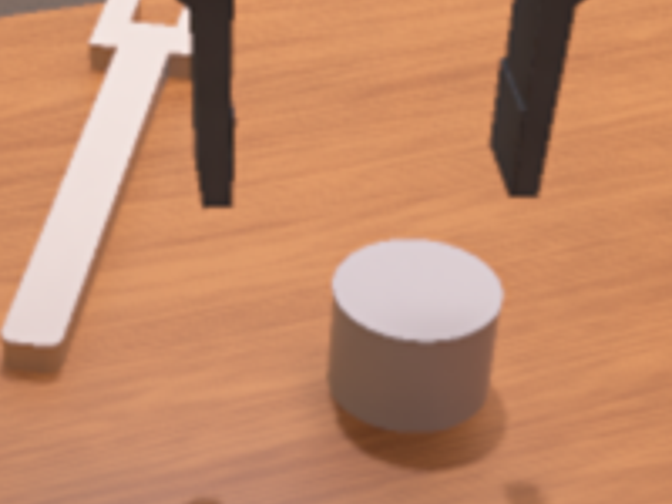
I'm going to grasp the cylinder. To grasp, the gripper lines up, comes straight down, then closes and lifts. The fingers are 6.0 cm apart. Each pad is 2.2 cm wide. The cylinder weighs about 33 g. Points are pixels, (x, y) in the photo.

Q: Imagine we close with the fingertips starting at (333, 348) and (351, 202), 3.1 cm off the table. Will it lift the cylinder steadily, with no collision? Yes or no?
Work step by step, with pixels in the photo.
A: Way in: clear.
Between the pads: nothing. They close 0.3 cm short of it.
Answer: No
